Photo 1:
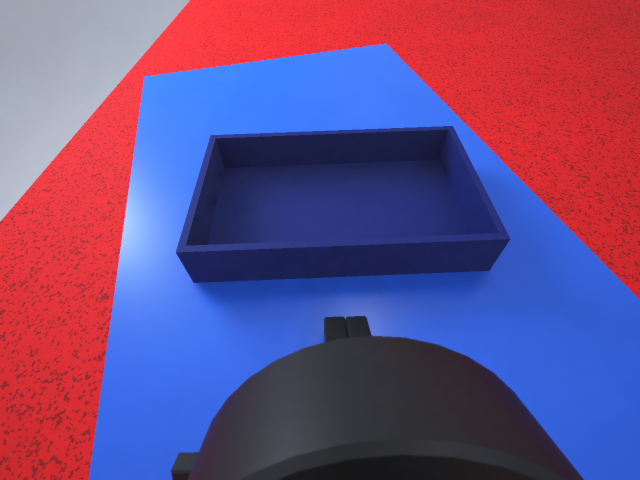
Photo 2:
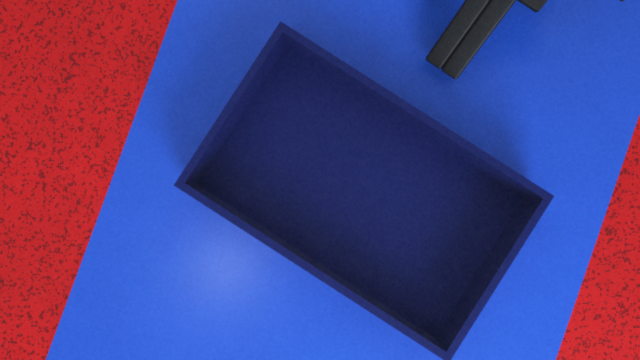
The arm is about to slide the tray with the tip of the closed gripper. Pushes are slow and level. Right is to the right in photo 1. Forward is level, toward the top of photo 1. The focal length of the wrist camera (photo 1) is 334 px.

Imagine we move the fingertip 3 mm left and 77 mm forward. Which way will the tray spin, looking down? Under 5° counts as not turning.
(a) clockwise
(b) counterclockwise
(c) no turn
c

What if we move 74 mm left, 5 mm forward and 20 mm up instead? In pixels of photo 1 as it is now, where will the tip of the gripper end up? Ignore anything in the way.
(179, 295)
